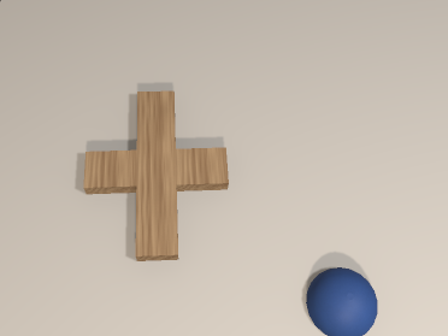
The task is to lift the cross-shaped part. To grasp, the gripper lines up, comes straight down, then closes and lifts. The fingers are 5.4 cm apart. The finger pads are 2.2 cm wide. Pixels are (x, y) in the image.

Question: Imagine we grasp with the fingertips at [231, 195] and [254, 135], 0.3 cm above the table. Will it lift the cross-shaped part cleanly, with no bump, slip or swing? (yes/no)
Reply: no
